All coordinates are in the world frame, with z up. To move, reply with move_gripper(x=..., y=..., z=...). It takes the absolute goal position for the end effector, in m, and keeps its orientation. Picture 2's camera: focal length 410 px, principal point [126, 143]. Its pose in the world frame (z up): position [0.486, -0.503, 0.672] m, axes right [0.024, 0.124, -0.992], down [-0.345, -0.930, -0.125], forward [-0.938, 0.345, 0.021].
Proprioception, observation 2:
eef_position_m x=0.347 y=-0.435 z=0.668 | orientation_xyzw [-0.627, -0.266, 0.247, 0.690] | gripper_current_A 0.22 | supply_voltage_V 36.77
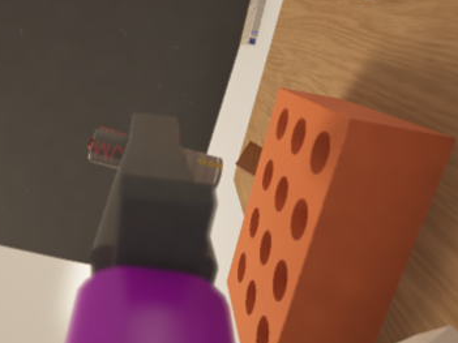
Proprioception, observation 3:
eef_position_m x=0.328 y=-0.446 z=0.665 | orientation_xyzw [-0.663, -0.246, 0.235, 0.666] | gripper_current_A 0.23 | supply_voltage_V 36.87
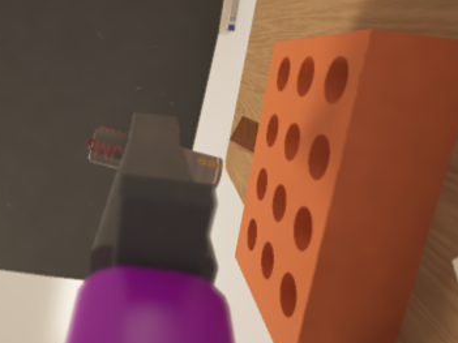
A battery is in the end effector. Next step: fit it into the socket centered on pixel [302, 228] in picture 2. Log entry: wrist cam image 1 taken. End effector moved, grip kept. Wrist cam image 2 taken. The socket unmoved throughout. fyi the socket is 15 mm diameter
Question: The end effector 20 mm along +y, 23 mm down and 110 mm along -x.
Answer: move_gripper(x=0.218, y=-0.426, z=0.642)
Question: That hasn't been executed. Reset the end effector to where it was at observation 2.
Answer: move_gripper(x=0.347, y=-0.435, z=0.668)
